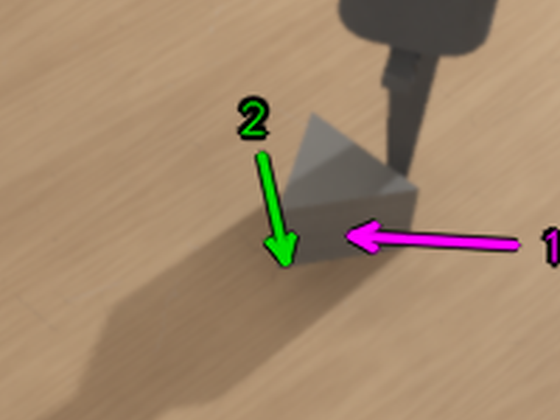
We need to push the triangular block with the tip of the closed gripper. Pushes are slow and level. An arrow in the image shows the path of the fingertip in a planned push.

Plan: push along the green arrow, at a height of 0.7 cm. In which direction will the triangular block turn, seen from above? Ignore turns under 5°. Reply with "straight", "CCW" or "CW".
CCW
